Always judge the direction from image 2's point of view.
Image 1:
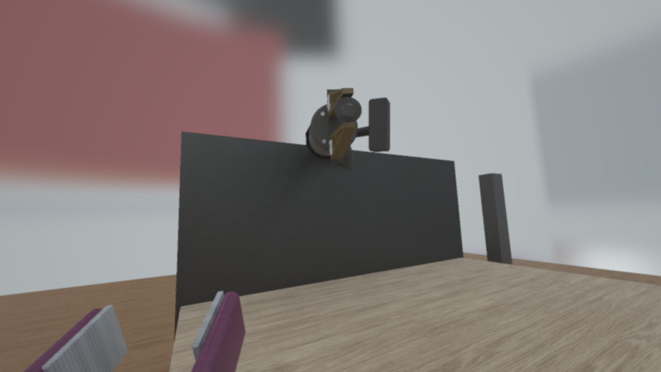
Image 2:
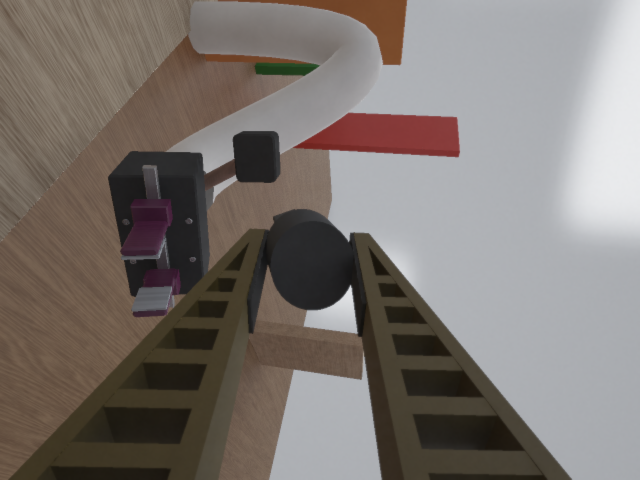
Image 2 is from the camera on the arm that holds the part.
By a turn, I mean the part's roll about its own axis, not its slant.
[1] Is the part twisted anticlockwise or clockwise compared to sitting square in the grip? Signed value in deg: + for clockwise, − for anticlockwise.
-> -19

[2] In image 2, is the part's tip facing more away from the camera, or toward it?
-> Away

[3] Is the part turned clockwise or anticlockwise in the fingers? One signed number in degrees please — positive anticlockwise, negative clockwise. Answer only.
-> 19
